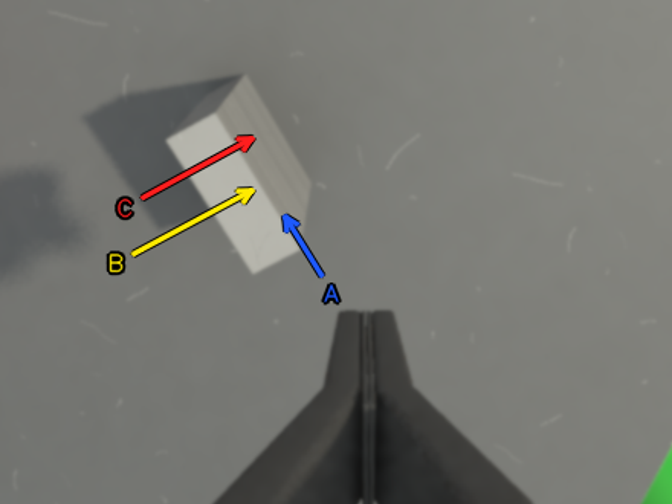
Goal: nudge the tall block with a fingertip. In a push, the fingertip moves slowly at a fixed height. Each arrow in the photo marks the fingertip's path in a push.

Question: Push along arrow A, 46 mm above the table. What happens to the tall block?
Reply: It slides along with almost no turn.
